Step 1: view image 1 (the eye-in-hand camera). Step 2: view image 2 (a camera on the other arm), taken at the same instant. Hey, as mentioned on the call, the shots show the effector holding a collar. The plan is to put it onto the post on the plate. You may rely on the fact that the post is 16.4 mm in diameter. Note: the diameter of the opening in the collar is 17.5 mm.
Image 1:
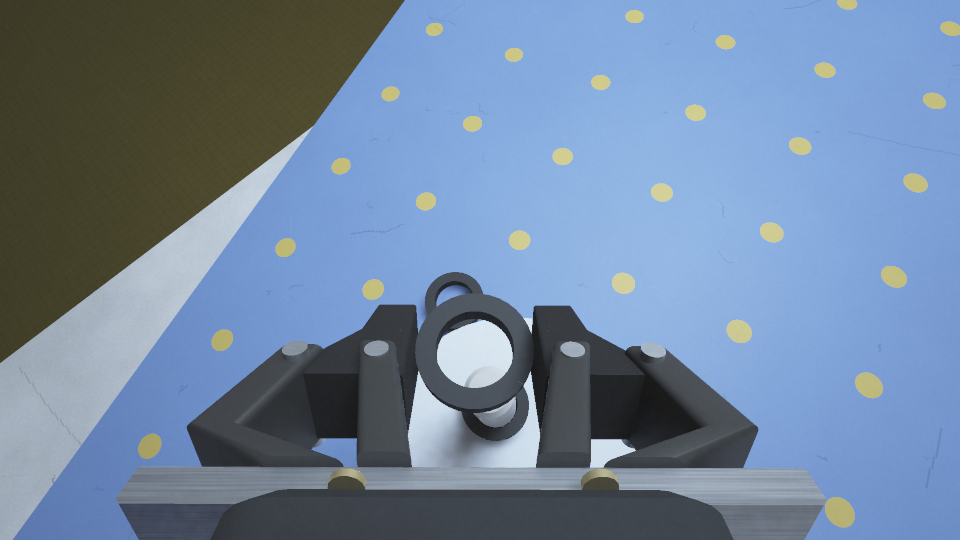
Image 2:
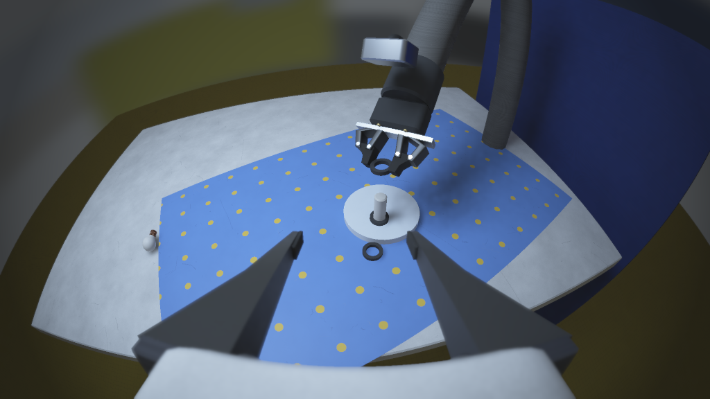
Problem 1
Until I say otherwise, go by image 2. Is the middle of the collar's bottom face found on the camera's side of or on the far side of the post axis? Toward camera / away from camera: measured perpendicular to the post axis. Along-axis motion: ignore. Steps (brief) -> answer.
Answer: Lower end at (381, 168), post at (380, 196)
Gap along the axis ≈ 44.8 mm
Pushed straight on, it lands at (380, 197)
Its miss has a component of 1.2 px towards the camera
Scale that way ≈ 0.54 px/mm
Offset = 1.2 / 0.54 = 2.2 mm
=> Camera's side

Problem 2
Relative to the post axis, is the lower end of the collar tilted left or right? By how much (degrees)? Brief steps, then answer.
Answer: Lower end at (381, 168)
10 mm back along its center line: (381, 161)
If it were straight, that would be at (382, 161)
The difference has a component of 1.0 px left
At about 0.89 px/mm, that's 1.0 / 0.89 = 1.1 mm
Its upper end leans asin(1.1 / 10) = 6° that way, so its lower end points right
=> Right, 6°

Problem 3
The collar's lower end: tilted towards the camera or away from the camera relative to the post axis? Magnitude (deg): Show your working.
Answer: If it were straight, the collar would be seen about 53° from end-on
It's seen about 53° from end-on
Its upper end leans 53 - 53 = 0°
=> 0°
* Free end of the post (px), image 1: (488, 391)
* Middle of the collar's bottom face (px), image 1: (474, 354)
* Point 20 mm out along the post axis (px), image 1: (484, 381)
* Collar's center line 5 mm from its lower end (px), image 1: (474, 348)
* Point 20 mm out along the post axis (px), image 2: (381, 184)
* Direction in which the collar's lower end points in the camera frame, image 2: [0.13, 0.72, 0.69]
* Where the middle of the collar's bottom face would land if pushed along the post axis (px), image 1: (487, 383)

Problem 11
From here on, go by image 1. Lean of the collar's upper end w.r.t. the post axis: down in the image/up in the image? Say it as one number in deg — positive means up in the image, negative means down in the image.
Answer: 4

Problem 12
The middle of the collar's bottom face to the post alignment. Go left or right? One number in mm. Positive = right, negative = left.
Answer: 0.5
